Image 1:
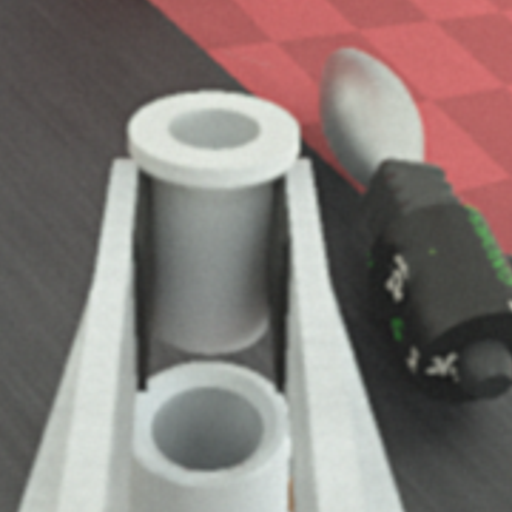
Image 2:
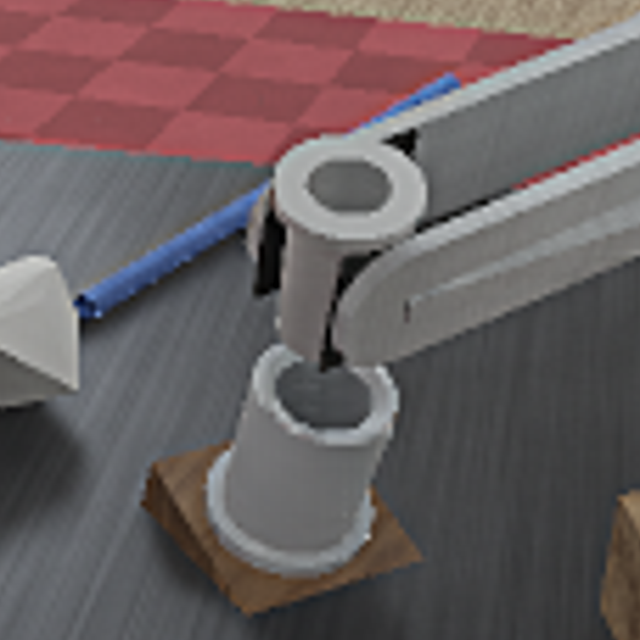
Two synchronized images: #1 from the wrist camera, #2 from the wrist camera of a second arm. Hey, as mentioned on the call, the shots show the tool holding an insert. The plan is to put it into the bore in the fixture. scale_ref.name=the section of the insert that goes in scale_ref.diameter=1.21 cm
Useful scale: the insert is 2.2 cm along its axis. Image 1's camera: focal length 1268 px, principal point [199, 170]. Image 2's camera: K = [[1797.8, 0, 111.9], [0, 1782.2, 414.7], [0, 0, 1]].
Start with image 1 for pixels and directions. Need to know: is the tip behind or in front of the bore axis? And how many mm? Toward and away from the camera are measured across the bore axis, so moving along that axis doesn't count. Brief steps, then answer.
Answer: Image 1: tip at [209, 318], bore at [207, 418]
Image 2: tip at [328, 325], bore at [326, 387]
Let g be the gap along the axis, d the offset away from image 1's camera, and s the offset to the right in image 1
s ≈ 0.2 mm
In image 1 it looks 10.2 mm out along the axis: 0.68 g + 0.73 d = 10.2
In image 2 it looks 7.0 mm out along the axis: 0.72 g - 0.53 d + 0.45 s = 7.0
Solving: g = 11.8 mm, d = 3.0 mm
=> 3.0 mm behind
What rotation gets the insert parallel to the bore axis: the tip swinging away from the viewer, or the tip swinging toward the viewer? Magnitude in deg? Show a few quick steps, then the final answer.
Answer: If it were straight, the insert would be seen about 47° from end-on
It's seen about 55° from end-on
Its rear end leans 55 - 47 = 8° away from the viewer, so its tip points toward the viewer
=> 8° away
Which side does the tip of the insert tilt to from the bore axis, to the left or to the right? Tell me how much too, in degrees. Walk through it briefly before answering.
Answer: Tip at [209, 318]
20 mm back along its center line: [213, 148]
If it were straight, that would be at [209, 163]
The difference has a component of 4.1 px to the right
At about 10.42 px/mm, that's 4.1 / 10.42 = 0.4 mm
Its rear end leans asin(0.4 / 20) = 1° that way, so its tip points to the left
=> 1° left
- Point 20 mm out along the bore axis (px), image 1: [207, 278]
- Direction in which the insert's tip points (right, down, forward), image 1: [-0.02, 0.88, 0.48]
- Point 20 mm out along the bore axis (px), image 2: [366, 268]
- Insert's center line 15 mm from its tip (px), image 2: [342, 233]
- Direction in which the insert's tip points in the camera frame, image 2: [-0.01, 0.63, 0.77]
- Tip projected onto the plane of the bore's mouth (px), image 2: [306, 393]
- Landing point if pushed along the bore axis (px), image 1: [209, 398]
